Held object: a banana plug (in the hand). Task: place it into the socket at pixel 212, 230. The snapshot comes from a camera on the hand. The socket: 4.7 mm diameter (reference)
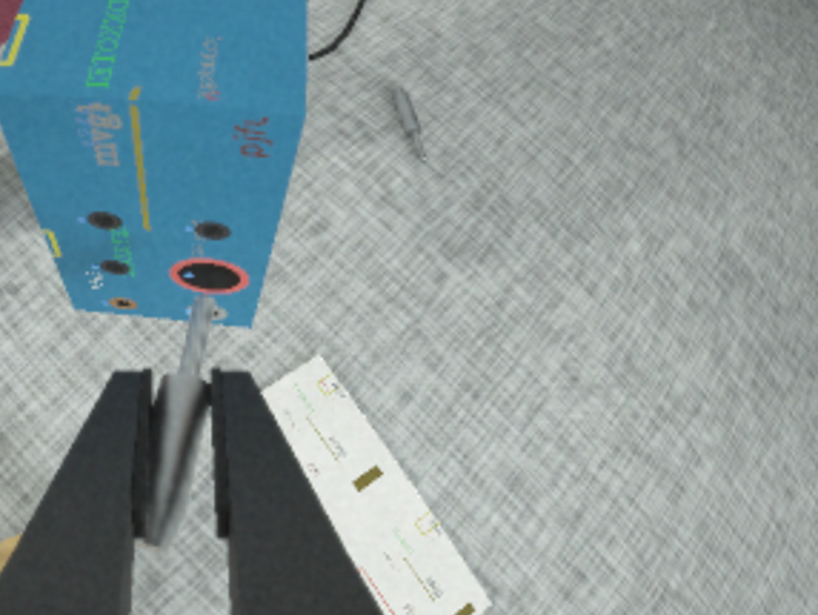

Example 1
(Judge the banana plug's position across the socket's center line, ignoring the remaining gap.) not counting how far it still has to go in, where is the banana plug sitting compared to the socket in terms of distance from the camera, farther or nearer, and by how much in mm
nearer, 12.5 mm
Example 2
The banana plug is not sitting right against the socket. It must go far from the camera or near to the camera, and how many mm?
Far from the camera, by 12.5 mm.
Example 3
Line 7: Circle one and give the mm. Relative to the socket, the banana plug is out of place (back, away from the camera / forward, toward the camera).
Forward, toward the camera, 12.5 mm
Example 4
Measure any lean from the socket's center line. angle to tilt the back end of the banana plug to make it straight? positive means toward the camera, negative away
-7.2°
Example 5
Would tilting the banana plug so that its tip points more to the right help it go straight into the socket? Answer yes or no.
no
